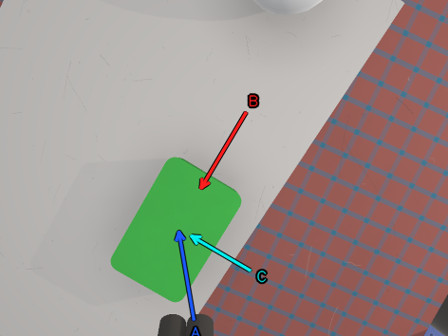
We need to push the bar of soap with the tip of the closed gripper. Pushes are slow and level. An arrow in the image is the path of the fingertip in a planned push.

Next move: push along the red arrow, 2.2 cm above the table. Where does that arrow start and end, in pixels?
From (245, 112) to (201, 187)

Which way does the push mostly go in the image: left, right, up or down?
down

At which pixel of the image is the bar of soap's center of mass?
(177, 228)

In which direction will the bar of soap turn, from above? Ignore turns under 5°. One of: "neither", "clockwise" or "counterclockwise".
neither
